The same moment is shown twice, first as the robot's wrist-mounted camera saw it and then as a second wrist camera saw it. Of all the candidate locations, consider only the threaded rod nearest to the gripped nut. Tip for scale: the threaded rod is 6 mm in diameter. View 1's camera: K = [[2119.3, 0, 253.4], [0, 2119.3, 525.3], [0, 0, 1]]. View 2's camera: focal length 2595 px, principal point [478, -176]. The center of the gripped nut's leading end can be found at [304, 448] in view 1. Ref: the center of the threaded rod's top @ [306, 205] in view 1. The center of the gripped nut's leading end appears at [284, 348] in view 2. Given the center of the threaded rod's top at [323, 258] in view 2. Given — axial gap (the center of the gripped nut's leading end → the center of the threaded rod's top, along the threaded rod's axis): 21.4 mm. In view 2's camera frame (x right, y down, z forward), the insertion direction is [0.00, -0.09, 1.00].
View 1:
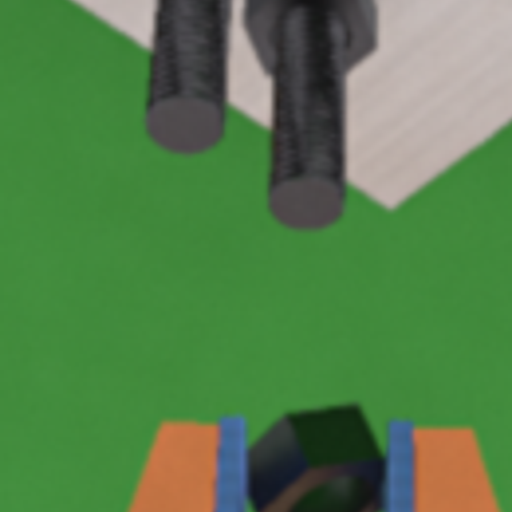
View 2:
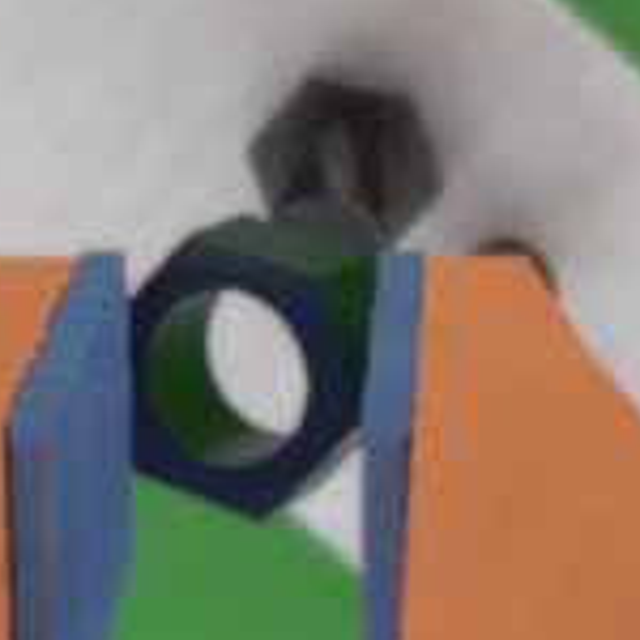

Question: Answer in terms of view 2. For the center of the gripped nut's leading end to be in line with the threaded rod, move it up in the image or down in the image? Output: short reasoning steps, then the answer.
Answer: Leading end at [284, 348], threaded rod at [323, 258]
Gap along the axis ≈ 21.4 mm
Pushed straight on, it lands at [319, 217]
Its miss has a component of 40.8 px up in the image
Scale that way ≈ 20.76 px/mm
Offset = 40.8 / 20.76 = 2.0 mm
=> Down

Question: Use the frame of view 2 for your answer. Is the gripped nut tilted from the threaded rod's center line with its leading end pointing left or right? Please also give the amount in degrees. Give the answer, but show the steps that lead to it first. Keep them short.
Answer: Leading end at [284, 348]
10 mm back along its center line: [161, 409]
If it were straight, that would be at [262, 431]
The difference has a component of 103.0 px left
At about 28.29 px/mm, that's 103.0 / 28.29 = 3.6 mm
Its rear end leans asin(3.6 / 10) = 21° that way, so its leading end points right
=> 21 deg right

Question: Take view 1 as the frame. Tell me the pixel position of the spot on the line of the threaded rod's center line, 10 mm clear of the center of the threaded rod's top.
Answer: [304, 306]

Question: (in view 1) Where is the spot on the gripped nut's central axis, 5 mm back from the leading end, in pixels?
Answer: [329, 505]

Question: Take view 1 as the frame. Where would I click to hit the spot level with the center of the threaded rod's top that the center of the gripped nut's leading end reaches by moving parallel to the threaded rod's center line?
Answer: [309, 224]
